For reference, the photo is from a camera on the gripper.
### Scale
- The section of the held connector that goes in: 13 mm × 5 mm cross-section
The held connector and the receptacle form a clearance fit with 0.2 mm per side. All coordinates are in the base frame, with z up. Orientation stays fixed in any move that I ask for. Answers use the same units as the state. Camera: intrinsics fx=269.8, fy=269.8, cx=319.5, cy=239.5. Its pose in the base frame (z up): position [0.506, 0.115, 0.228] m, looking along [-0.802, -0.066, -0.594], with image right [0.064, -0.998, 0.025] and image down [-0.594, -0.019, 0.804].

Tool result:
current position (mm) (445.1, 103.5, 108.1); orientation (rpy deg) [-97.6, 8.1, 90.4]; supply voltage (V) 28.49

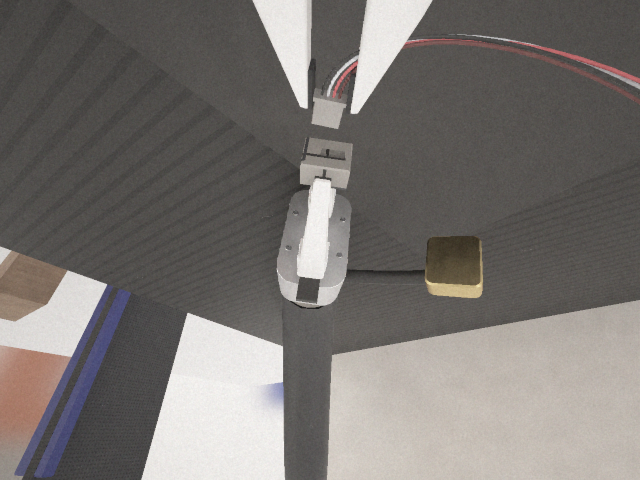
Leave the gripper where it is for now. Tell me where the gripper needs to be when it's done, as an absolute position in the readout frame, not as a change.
(445.1, 103.5, 108.1)
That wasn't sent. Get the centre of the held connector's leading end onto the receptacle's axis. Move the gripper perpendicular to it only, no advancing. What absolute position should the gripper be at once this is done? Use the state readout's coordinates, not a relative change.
(445.0, 97.7, 108.7)
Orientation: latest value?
[-97.6, 8.1, 90.4]
